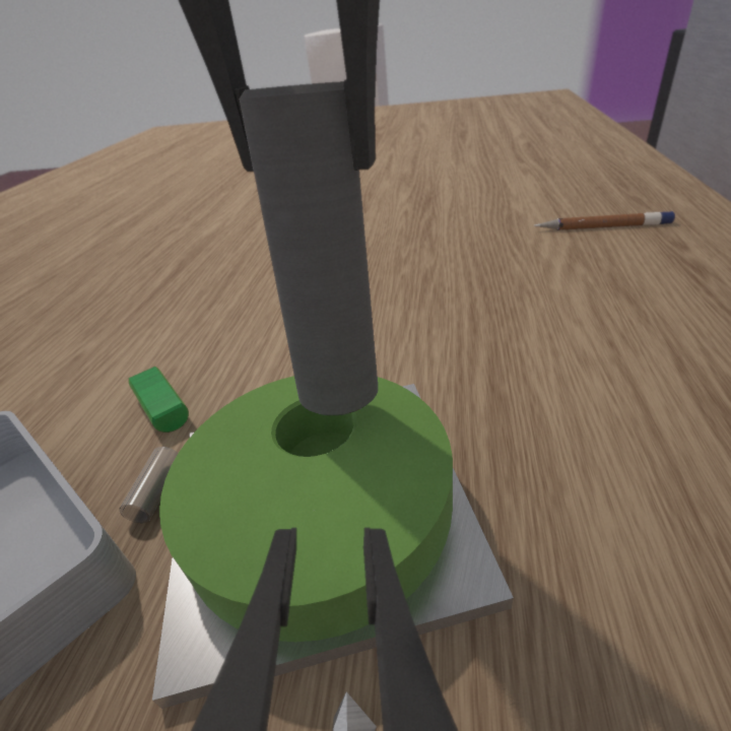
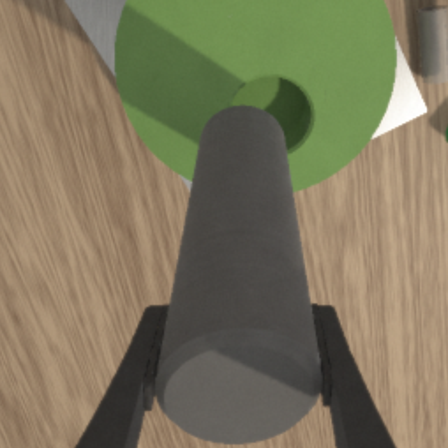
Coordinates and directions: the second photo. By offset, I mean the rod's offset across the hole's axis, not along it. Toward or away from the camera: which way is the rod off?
Away from the camera

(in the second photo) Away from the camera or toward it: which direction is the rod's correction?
Toward the camera.

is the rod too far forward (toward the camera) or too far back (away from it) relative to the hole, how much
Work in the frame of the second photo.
too far back, 5.3 mm

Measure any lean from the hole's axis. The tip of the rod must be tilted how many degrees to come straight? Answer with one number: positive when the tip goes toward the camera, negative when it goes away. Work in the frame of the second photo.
-6.5°

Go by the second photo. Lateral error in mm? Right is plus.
-11.3 mm

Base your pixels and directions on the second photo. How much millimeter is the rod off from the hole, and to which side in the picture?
11.3 mm to the left
